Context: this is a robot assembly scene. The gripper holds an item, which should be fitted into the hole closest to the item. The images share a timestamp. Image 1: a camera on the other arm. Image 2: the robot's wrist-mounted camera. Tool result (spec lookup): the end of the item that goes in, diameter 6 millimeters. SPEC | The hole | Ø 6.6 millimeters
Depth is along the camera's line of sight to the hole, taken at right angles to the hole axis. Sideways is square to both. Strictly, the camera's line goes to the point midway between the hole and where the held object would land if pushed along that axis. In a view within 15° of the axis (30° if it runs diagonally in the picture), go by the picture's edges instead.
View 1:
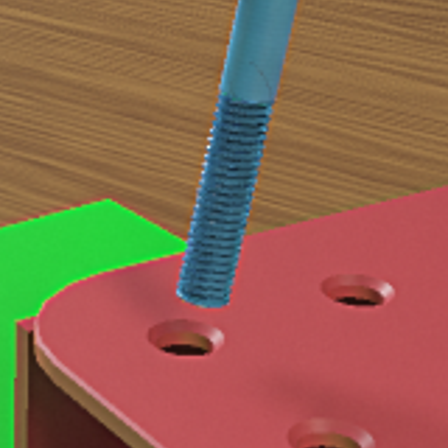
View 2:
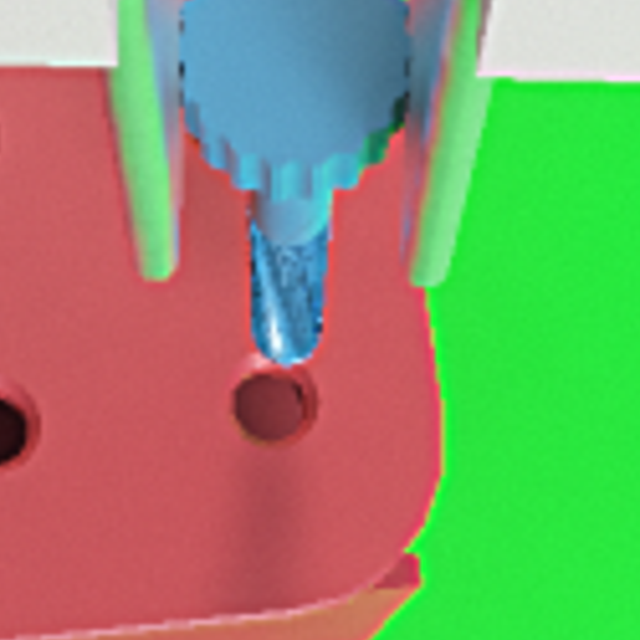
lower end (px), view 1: (202, 298)
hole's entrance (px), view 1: (185, 337)
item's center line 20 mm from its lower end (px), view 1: (241, 121)
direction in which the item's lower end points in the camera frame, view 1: [-0.15, 0.93, 0.32]
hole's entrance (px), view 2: (271, 400)
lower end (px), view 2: (286, 331)
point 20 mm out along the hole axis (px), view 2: (318, 303)
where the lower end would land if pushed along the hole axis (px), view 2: (272, 361)
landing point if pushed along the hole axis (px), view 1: (198, 351)
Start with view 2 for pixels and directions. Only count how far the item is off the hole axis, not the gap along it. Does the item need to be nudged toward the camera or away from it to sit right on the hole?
Toward it
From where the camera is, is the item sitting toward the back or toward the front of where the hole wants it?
back
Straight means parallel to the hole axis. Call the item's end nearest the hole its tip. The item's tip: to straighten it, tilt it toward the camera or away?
Toward, by 5.5°.
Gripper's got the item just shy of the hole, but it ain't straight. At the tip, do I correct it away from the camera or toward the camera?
Toward
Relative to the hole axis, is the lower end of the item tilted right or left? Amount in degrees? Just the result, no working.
right, 8.7°
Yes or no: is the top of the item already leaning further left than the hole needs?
yes
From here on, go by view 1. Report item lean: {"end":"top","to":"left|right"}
{"end":"top","to":"right"}
